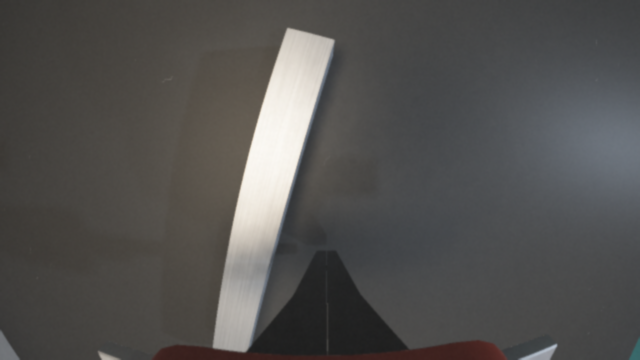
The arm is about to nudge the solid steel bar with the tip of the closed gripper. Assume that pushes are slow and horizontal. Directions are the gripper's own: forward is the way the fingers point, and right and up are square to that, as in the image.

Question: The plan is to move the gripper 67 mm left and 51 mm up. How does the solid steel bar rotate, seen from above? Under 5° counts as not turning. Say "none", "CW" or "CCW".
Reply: CCW
